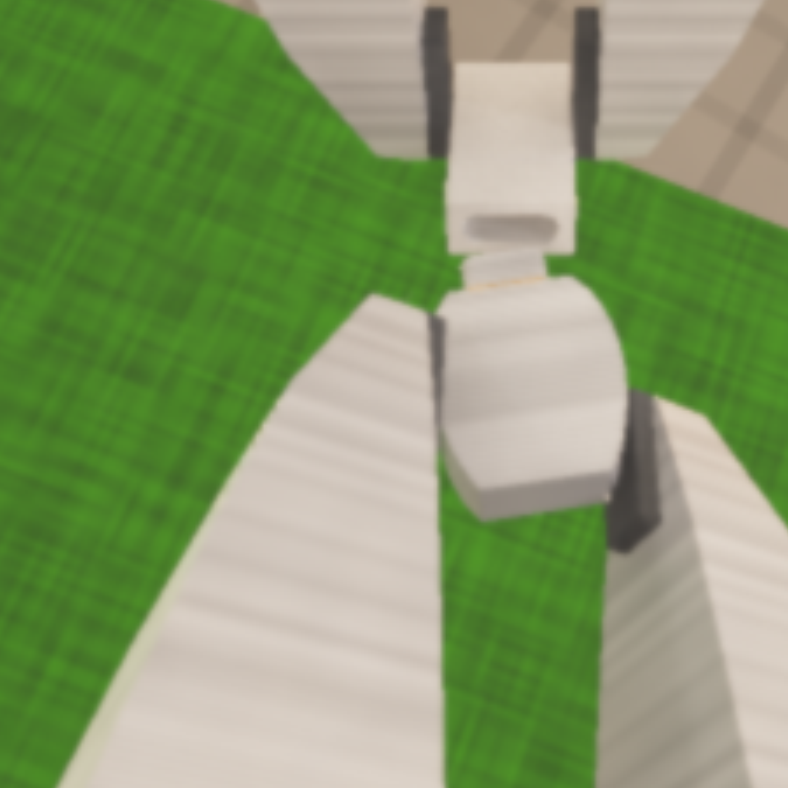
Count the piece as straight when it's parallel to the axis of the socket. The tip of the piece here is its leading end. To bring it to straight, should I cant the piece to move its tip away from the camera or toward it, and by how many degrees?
Tip away from the camera, 12°
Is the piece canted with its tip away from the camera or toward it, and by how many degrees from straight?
Tip toward the camera, 12°
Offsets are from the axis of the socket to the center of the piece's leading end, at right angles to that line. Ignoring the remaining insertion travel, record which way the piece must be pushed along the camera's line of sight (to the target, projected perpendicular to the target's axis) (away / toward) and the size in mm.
Toward, 2.0 mm
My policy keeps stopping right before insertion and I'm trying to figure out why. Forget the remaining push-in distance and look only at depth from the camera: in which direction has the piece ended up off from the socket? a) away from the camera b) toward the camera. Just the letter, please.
a
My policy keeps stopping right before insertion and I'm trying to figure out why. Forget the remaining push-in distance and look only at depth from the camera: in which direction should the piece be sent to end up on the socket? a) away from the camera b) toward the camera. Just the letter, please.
b
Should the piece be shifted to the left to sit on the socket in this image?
No
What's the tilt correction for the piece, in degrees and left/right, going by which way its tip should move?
10° right
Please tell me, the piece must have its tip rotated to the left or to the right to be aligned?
To the right.
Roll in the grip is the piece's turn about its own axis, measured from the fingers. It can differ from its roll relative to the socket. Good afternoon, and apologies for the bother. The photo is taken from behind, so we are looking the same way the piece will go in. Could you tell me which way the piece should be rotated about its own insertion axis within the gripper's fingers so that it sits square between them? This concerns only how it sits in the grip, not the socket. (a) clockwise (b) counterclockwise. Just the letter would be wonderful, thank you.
a
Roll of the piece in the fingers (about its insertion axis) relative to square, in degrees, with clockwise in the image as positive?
-29°
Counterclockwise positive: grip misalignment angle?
+29°
